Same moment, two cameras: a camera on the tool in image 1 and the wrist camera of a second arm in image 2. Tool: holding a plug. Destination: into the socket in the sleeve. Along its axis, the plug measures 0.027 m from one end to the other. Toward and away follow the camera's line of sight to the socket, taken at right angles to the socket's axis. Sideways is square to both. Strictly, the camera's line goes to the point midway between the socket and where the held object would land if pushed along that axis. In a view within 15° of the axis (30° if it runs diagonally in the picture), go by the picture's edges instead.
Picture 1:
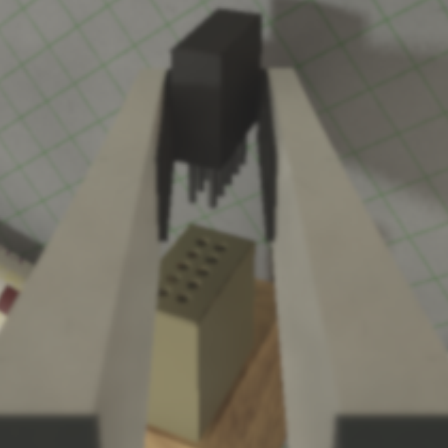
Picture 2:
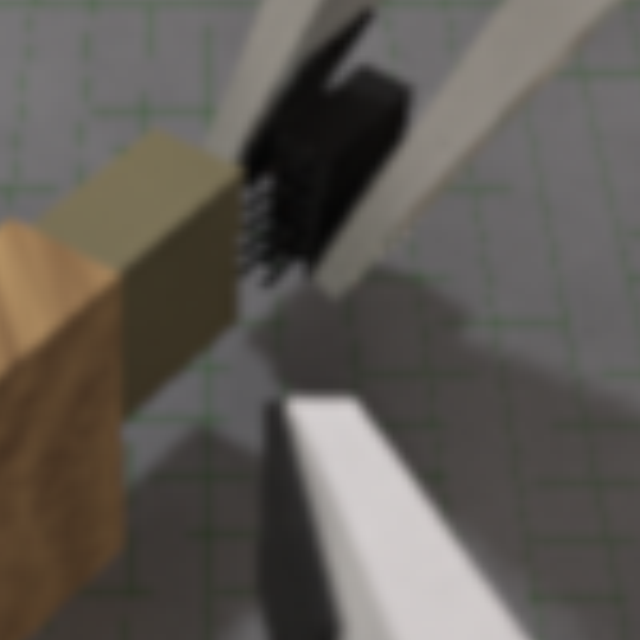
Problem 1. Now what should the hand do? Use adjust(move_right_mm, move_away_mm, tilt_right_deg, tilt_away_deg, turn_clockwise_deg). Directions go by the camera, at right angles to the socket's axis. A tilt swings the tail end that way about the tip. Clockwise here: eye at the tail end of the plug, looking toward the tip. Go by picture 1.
adjust(-4.3, -8.1, 0, 0, 3)
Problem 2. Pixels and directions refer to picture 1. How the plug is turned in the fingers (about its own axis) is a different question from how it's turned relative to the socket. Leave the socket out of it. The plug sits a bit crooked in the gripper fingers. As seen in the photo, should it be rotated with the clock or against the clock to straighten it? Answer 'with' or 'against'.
against
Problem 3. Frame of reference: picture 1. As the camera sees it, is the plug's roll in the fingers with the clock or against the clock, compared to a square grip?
with the clock
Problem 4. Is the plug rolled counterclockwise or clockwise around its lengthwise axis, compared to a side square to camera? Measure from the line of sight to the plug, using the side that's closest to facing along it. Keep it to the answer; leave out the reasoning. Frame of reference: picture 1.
Clockwise
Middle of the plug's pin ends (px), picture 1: (218, 181)
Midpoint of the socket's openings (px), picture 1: (193, 268)
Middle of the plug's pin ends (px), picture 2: (256, 237)
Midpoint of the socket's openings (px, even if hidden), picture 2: (199, 225)
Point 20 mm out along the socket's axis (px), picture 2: (298, 142)
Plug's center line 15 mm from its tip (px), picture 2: (326, 176)
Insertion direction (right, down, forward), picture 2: [-0.65, 0.54, -0.54]
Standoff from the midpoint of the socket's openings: 11.4 mm
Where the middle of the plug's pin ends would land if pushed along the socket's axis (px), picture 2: (200, 285)
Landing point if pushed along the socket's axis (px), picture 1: (218, 238)
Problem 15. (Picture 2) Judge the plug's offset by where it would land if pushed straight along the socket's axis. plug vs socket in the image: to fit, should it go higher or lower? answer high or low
high
